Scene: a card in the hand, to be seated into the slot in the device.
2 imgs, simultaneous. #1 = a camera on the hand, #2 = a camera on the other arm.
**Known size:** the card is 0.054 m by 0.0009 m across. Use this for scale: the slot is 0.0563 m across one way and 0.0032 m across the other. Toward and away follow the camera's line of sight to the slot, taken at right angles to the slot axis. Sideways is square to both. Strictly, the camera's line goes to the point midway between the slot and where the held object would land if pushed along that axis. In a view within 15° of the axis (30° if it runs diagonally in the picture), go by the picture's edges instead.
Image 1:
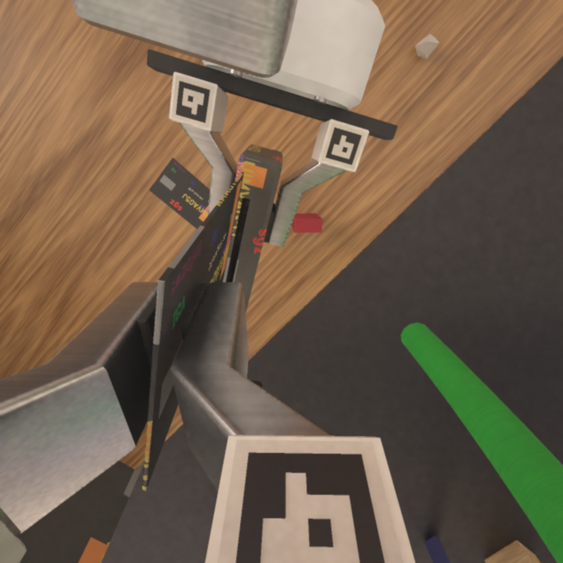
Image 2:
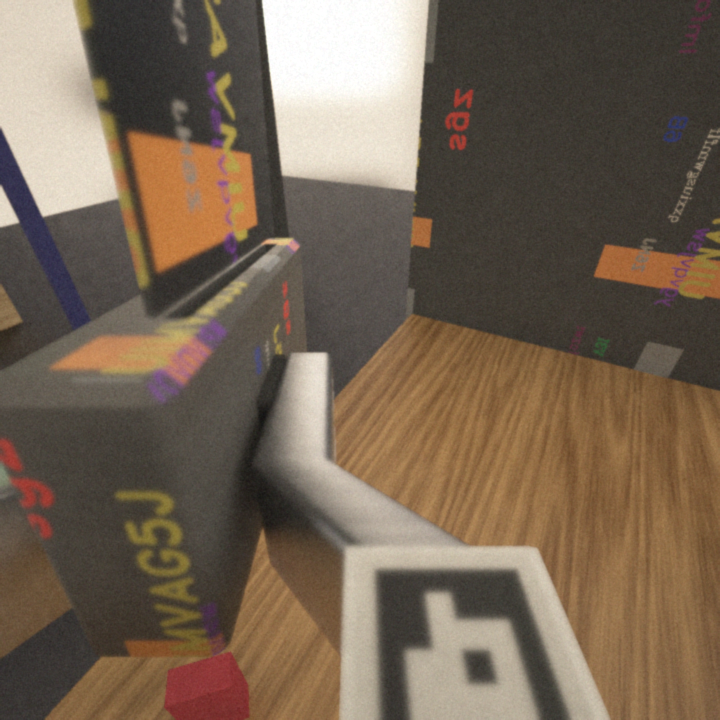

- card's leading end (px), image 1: [230, 237]
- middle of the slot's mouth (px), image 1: [233, 259]
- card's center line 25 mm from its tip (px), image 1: [218, 262]
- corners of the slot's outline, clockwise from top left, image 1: [242, 197], [250, 199], [226, 310], [220, 308]
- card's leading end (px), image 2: [236, 260]
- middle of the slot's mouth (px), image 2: [240, 267]
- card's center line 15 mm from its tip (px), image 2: [222, 148]
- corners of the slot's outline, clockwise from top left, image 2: [161, 319], [265, 243], [278, 243], [188, 319]
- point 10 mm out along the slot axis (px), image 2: [233, 209]
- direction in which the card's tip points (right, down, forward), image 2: [-0.01, 0.90, 0.43]
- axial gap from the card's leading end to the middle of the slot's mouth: 3.6 mm
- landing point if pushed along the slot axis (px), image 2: [239, 283]
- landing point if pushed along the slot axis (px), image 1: [231, 234]
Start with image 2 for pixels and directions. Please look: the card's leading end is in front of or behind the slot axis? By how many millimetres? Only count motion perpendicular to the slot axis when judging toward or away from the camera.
in front, 11.8 mm
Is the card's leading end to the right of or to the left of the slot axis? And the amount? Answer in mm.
left, 0.5 mm
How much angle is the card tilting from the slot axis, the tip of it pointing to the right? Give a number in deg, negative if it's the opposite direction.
-0.5
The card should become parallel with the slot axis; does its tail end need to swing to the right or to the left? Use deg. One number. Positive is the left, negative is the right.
0.5
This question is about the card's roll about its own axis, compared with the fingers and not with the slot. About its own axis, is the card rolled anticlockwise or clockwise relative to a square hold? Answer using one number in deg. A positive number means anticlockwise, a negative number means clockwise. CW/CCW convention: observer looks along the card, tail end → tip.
-15.2
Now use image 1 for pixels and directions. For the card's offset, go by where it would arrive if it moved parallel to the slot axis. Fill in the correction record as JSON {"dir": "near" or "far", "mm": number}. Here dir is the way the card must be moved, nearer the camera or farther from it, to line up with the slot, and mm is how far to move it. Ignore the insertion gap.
{"dir": "far", "mm": 10.9}
